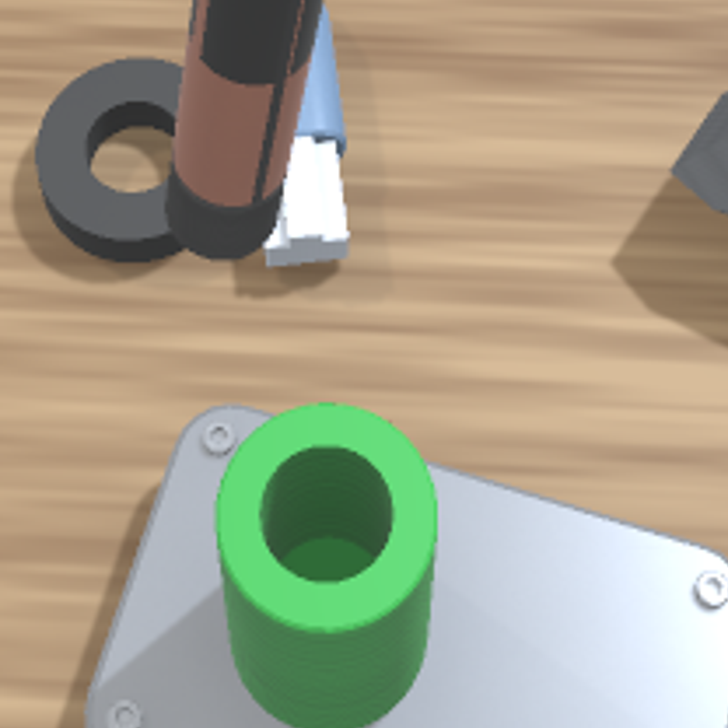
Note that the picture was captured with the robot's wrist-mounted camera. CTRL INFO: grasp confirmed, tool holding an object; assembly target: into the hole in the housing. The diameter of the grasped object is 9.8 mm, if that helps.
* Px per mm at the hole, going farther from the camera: 9.4
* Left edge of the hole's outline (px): (259, 518)
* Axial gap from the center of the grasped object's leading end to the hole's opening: 70.3 mm

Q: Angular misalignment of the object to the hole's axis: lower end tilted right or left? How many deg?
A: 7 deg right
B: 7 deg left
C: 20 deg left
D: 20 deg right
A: B
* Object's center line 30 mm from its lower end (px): (253, 25)
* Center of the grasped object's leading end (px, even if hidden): (220, 213)
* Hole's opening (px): (326, 512)
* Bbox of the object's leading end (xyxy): [175, 172, 265, 255]

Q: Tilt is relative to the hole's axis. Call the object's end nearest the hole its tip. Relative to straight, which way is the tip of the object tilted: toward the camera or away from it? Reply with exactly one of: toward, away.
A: toward

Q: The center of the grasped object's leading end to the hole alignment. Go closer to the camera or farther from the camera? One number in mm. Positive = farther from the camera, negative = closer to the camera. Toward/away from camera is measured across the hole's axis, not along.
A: -2.2

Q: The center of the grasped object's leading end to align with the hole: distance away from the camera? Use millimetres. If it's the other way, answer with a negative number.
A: -2.2
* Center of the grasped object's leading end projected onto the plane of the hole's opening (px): (247, 498)
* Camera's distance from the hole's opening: 26.8 cm
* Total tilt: 8 deg
